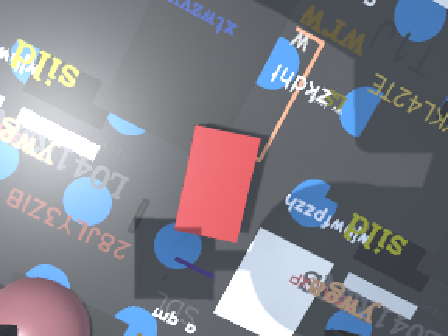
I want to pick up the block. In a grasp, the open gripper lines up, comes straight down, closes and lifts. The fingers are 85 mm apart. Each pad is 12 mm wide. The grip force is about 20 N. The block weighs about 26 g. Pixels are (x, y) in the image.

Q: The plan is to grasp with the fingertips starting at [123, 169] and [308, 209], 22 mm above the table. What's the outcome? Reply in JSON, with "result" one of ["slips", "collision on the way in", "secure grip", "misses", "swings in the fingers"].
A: {"result": "misses"}
